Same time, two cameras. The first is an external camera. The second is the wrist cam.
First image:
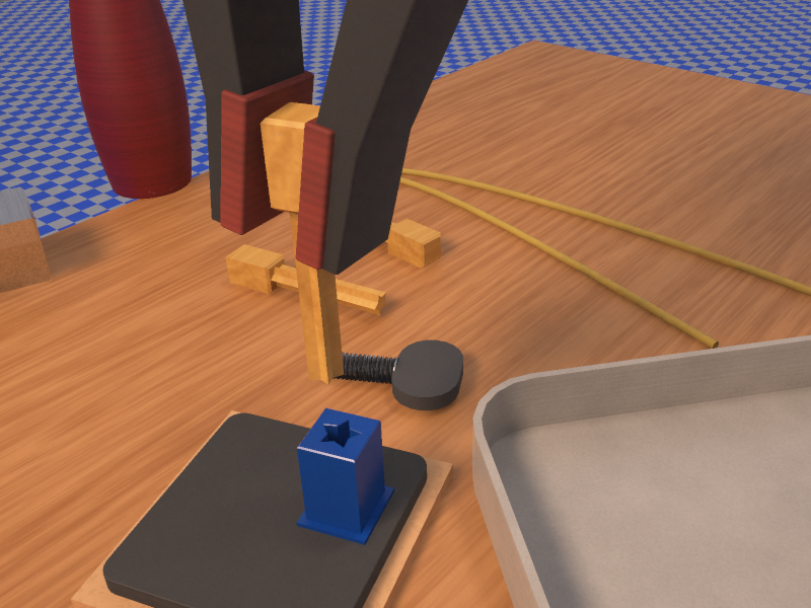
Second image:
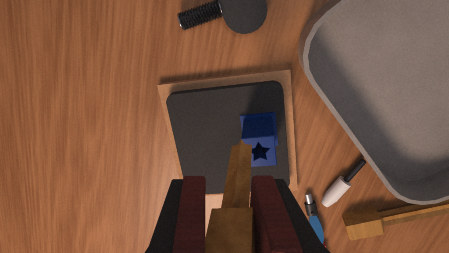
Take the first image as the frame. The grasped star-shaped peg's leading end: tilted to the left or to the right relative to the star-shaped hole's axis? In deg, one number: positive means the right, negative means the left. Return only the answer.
0.0
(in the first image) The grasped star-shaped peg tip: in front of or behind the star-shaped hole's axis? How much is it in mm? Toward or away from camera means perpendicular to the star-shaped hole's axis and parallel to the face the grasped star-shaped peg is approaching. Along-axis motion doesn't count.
behind, 11.2 mm
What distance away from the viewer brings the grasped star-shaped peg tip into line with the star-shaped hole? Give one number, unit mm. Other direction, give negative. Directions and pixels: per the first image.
-11.2
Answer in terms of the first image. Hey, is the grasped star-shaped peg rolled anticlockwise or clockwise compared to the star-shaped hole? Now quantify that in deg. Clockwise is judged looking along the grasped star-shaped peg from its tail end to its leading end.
clockwise, 1.6°
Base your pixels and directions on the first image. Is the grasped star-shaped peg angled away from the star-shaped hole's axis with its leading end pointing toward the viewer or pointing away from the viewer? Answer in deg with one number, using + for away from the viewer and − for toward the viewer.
0.0
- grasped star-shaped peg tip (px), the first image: [325, 373]
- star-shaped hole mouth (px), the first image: [339, 433]
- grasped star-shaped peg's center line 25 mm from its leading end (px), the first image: [317, 294]
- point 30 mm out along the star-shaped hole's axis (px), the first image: [330, 339]
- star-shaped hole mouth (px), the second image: [259, 152]
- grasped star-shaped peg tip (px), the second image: [242, 148]
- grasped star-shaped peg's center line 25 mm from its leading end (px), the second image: [239, 177]
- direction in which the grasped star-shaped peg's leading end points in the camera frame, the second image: [0.10, -0.40, 0.91]
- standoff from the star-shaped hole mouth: 11.4 mm
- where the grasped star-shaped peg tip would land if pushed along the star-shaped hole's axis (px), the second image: [243, 137]
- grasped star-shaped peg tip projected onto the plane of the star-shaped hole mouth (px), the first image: [329, 407]
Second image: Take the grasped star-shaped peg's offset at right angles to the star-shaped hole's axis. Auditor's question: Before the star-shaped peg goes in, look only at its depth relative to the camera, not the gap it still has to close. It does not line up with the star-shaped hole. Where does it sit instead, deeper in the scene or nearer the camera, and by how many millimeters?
Nearer the camera, 7.6 mm
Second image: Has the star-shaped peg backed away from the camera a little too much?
No
